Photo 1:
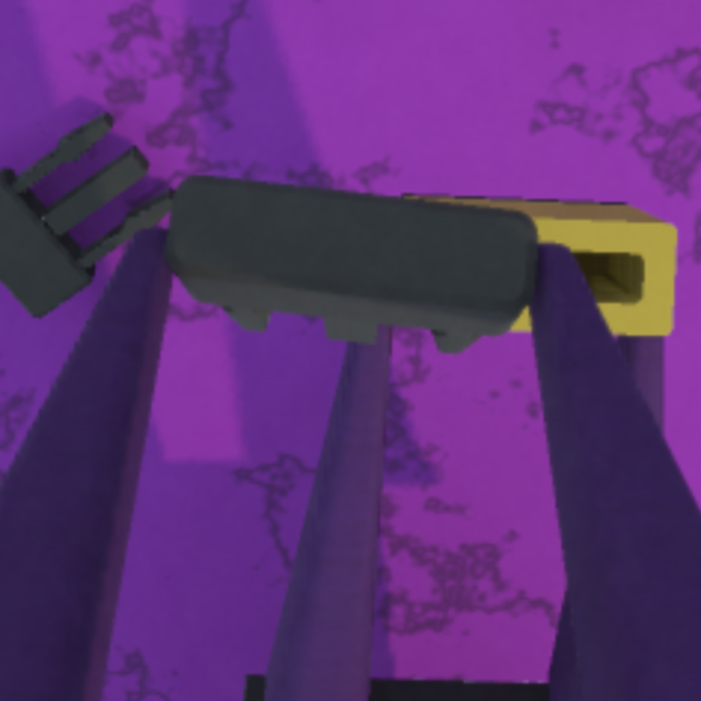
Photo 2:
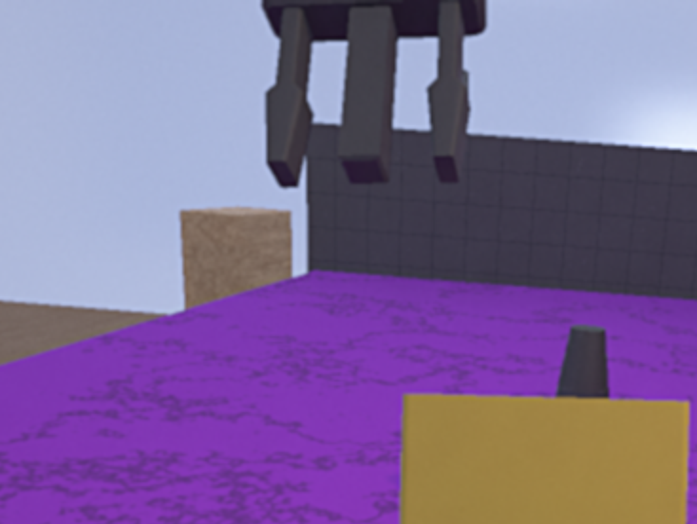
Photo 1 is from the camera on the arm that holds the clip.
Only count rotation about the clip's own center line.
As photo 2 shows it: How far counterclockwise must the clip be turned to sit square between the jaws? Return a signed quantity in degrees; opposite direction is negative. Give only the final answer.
-5
